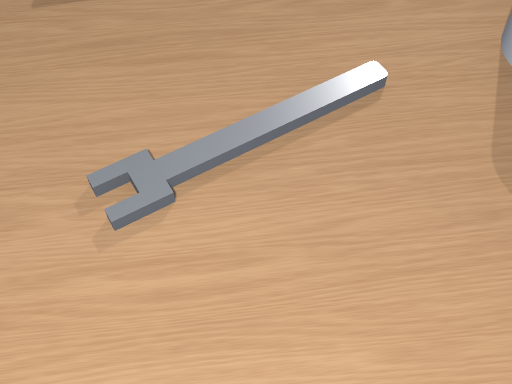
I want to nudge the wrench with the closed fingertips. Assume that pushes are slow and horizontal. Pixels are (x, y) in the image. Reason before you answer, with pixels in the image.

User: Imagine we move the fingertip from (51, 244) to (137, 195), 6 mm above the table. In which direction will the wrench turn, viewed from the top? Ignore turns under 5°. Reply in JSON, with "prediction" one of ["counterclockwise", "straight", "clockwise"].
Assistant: Center of mass: (237, 138)
The line of the push goes through the center of mass.
That leaves almost no lever to turn it.
Answer: {"prediction": "straight"}
